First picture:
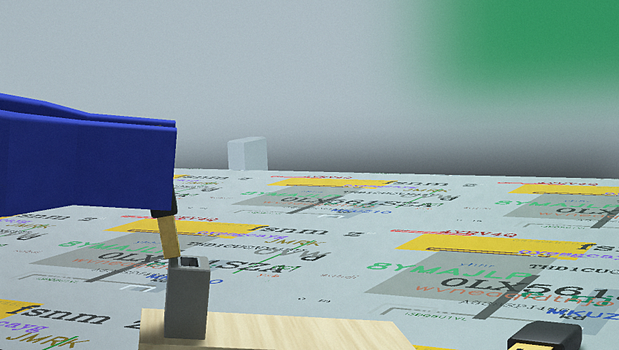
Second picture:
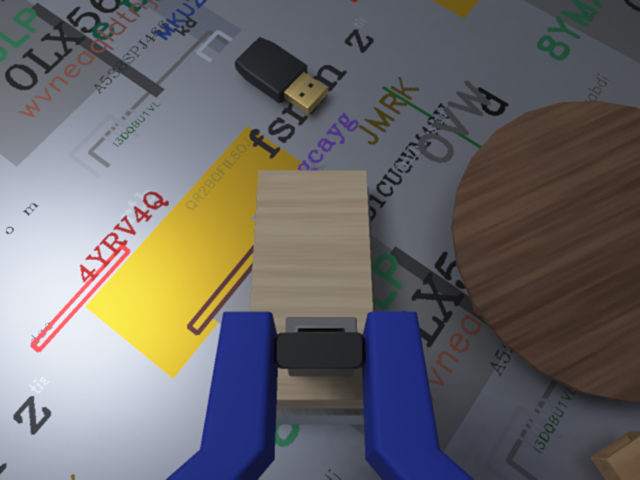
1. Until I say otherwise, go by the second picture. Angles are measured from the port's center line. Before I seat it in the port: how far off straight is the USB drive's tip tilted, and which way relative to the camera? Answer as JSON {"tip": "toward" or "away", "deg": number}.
{"tip": "away", "deg": 14}

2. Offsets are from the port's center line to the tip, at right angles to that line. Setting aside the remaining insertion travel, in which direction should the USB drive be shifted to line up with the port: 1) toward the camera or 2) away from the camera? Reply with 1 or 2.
2
